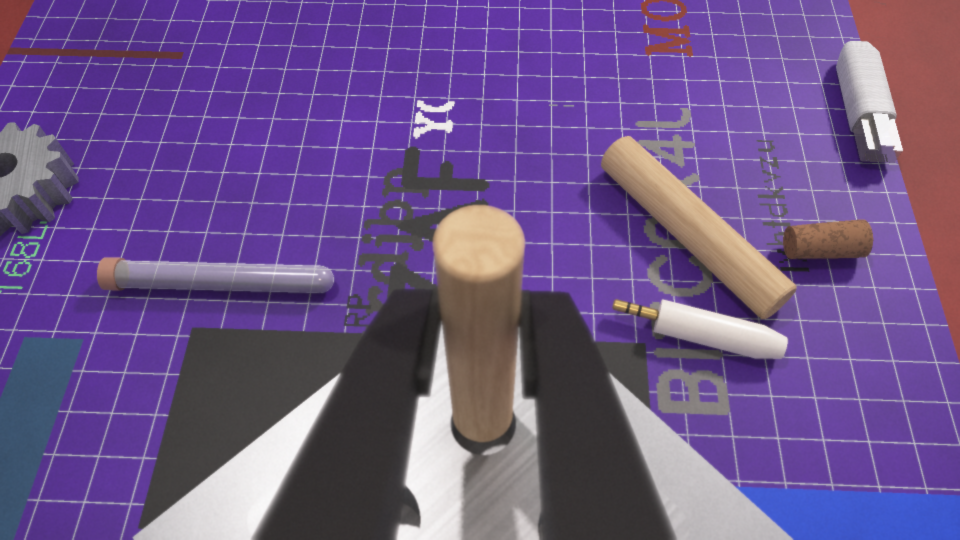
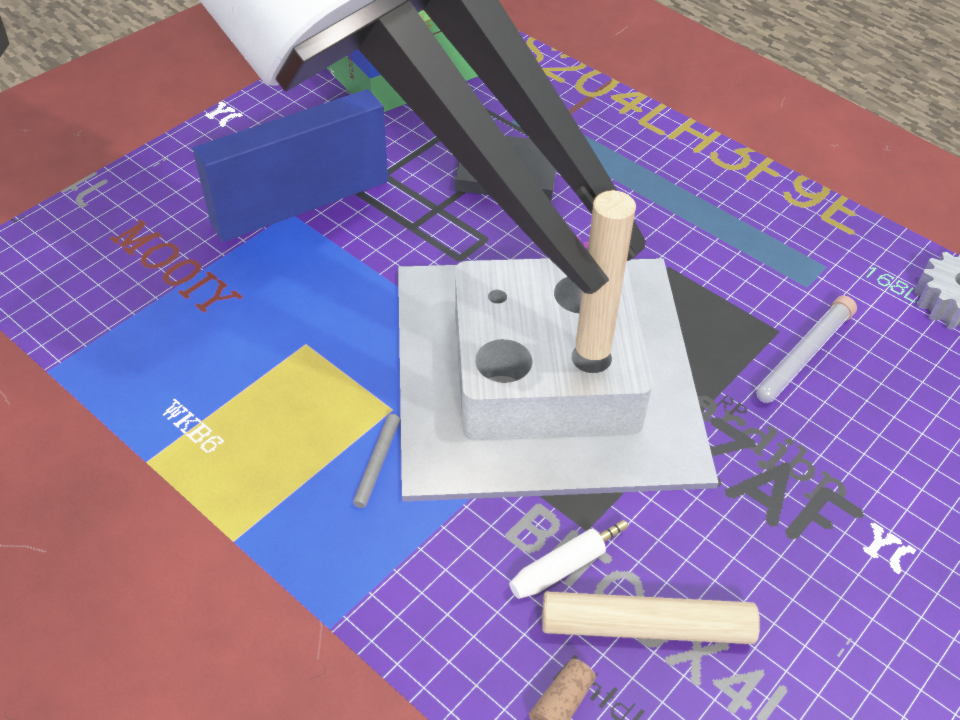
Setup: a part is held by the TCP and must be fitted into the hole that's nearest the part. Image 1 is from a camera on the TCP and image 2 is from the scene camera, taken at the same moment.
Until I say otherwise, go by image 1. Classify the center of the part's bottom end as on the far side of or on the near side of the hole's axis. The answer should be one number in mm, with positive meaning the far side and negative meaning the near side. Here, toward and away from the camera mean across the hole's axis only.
0.0
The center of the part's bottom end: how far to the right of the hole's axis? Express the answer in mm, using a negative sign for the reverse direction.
-0.1
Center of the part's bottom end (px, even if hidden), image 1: [482, 413]
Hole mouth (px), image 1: [483, 422]
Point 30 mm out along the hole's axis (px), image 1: [482, 373]
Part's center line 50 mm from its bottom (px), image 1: [480, 315]
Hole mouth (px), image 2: [591, 357]
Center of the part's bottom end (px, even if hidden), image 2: [593, 347]
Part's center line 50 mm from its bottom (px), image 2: [607, 256]
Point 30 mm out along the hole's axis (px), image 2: [599, 306]
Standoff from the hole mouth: 6.1 mm
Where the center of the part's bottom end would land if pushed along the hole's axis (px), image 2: [591, 357]
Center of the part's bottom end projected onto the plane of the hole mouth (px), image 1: [482, 422]
